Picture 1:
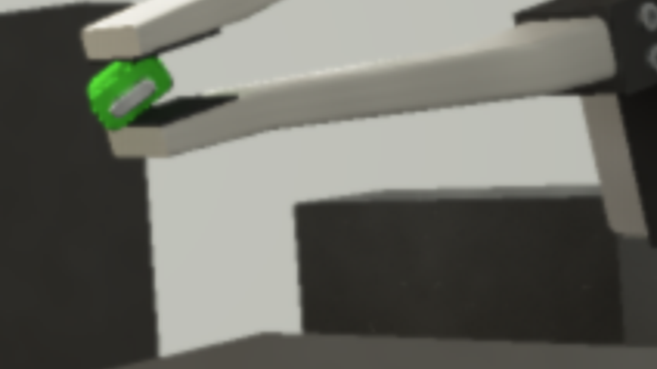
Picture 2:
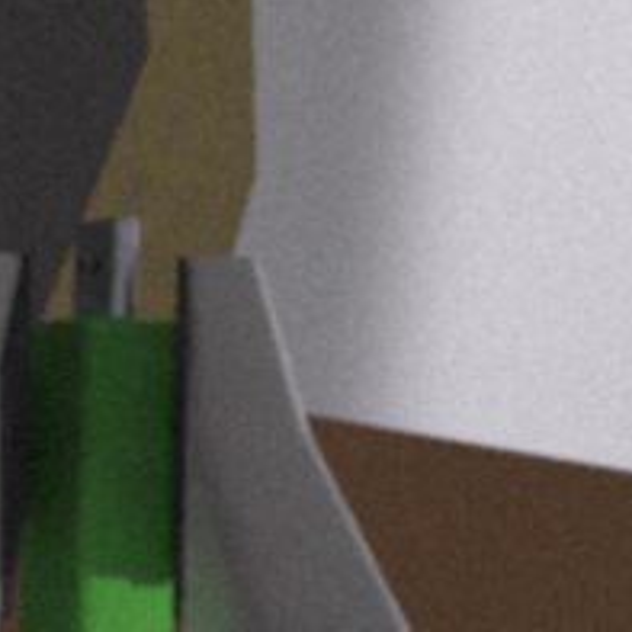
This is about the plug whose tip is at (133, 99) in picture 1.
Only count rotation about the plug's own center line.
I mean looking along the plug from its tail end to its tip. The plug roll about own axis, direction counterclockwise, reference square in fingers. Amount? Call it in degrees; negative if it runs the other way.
-23
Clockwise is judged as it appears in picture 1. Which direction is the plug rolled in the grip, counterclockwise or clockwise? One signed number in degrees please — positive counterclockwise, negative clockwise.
23
